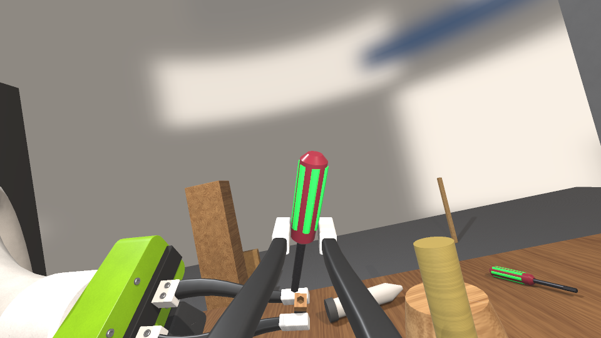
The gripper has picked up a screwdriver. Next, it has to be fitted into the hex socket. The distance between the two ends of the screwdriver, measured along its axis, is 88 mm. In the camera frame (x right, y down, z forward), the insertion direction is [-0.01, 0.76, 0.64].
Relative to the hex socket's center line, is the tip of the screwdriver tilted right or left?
Left

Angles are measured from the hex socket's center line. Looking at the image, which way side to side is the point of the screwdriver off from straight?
Left

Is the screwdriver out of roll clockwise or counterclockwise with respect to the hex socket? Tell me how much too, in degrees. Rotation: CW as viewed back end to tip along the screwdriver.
Can't tell exactly from this view: probably between 27° clockwise and 5° counterclockwise. I'd look again from closer, or from another side.

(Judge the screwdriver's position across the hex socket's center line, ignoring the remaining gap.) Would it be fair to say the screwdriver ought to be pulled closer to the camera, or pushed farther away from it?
pushed

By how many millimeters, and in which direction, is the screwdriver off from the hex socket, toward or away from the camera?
2.2 mm toward the camera

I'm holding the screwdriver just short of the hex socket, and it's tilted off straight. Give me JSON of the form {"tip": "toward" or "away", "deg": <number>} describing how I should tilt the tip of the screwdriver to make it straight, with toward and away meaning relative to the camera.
{"tip": "away", "deg": 16}

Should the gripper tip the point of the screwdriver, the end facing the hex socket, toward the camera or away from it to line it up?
Away from it

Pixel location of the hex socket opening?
[300, 299]

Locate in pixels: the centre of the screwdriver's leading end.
[294, 289]

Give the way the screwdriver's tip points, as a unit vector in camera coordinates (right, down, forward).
[-0.12, 0.91, 0.40]

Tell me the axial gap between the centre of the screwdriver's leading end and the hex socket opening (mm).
19.9 mm

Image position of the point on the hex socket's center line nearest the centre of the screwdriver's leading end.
[300, 286]

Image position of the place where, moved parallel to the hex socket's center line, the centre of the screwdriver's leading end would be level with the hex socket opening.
[294, 303]

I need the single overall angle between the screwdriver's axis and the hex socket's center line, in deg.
18°
